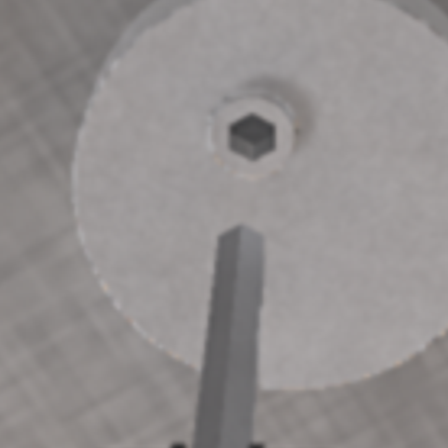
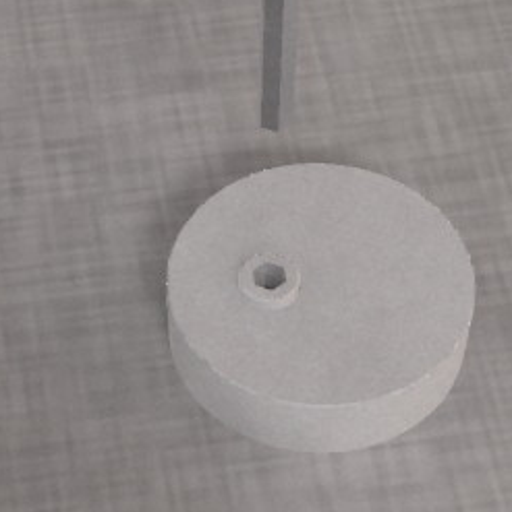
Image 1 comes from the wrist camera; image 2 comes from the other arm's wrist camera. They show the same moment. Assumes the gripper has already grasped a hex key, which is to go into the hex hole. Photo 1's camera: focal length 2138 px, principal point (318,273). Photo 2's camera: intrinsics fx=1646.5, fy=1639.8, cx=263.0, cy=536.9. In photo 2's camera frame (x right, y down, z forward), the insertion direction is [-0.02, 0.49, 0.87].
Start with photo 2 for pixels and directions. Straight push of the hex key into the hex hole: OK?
Yes. It's lined up and straight, so push it straight in.
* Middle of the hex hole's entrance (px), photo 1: (252,137)
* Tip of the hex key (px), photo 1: (242,247)
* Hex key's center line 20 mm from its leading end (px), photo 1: (233,335)
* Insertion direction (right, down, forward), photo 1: [0.00, -0.37, 0.93]
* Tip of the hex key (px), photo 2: (275,120)
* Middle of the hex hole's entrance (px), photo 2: (269,276)
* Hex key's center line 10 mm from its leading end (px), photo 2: (277,63)
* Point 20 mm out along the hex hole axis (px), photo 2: (272,183)
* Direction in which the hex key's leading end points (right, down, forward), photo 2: [-0.02, 0.49, 0.87]
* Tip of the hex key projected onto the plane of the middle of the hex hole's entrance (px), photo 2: (268,275)
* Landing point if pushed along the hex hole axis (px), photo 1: (252,136)
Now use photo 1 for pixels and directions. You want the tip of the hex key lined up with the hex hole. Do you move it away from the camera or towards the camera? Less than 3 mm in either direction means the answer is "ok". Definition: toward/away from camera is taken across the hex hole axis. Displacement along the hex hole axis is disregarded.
ok
